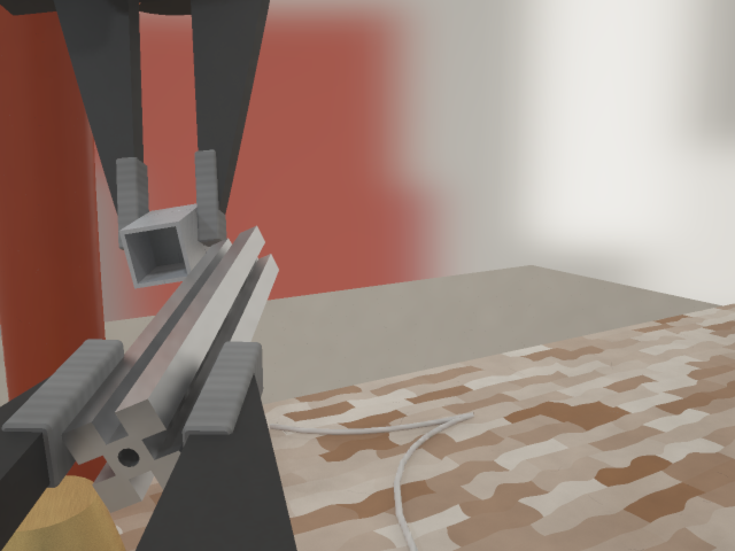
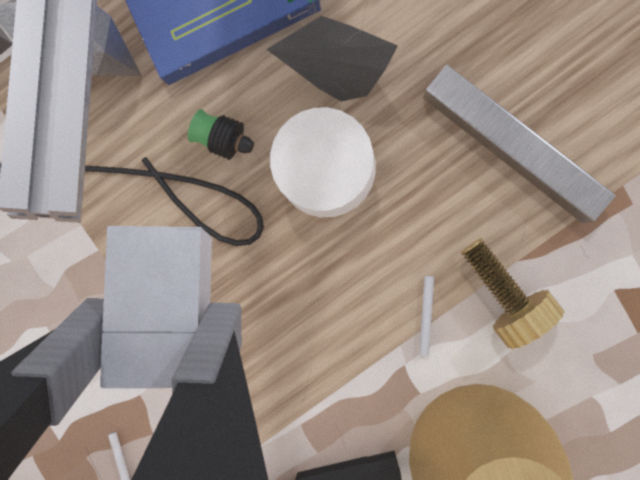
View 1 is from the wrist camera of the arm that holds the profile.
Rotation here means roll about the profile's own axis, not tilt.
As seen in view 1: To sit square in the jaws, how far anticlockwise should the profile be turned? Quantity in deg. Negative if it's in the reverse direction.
-25

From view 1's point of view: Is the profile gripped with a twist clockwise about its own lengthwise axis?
No

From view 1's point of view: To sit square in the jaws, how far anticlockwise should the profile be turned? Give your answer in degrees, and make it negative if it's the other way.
-25

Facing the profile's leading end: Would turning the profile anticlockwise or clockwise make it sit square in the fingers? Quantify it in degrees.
Anticlockwise, 25°
